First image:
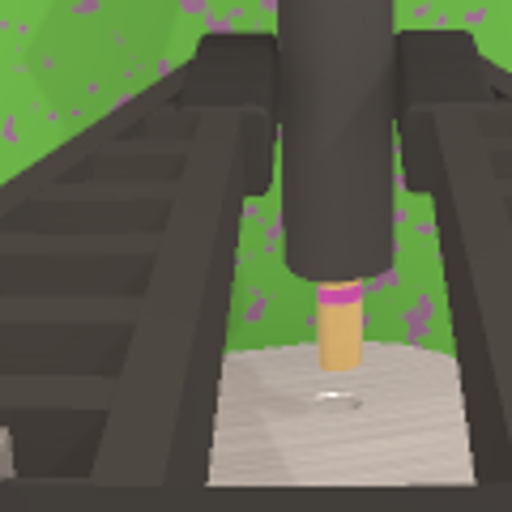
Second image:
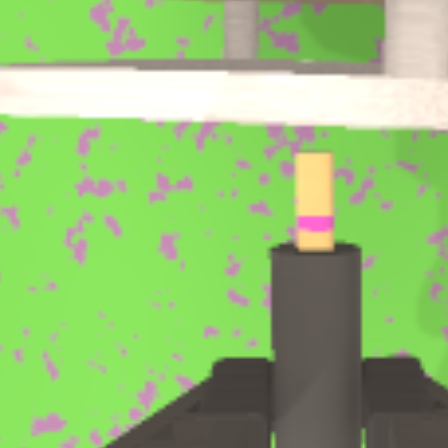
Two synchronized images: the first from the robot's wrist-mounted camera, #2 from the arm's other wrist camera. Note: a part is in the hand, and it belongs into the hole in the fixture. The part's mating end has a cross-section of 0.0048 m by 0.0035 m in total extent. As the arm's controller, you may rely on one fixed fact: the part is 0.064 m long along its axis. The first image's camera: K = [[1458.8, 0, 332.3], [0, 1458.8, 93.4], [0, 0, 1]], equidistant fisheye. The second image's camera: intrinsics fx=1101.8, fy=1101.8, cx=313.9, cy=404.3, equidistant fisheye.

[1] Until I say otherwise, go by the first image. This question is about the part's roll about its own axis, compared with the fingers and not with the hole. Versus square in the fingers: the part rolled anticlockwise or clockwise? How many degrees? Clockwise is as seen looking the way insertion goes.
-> Unclear from this view: probably between 4° clockwise and 42° anticlockwise. A closer look or another angle would help.
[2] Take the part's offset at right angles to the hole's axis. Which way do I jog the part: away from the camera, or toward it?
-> away
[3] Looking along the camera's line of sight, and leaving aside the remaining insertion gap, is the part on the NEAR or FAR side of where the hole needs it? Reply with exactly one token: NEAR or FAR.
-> NEAR
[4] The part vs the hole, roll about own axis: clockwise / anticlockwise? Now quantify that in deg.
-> Unclear from this view: somewhere between 4° clockwise and 41° anticlockwise. I'd look again from closer, or from another side.
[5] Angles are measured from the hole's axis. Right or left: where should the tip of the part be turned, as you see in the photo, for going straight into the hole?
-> left
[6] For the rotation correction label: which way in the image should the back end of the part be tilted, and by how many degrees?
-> Right, 3°
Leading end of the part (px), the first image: (340, 363)
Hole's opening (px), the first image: (337, 402)
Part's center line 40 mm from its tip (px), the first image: (336, 1)
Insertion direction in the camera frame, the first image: [-0.04, 0.96, 0.29]
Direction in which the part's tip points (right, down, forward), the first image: [0.01, 0.95, 0.30]
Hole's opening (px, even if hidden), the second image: (316, 91)
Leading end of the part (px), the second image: (314, 152)
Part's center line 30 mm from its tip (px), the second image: (317, 381)
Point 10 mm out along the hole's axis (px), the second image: (313, 167)
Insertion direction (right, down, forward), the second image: [0.04, -0.95, -0.32]
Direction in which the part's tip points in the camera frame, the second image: [-0.01, -0.95, -0.30]
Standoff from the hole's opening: 7.5 mm
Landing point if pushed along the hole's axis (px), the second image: (316, 93)
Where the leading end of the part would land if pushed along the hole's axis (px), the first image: (337, 424)
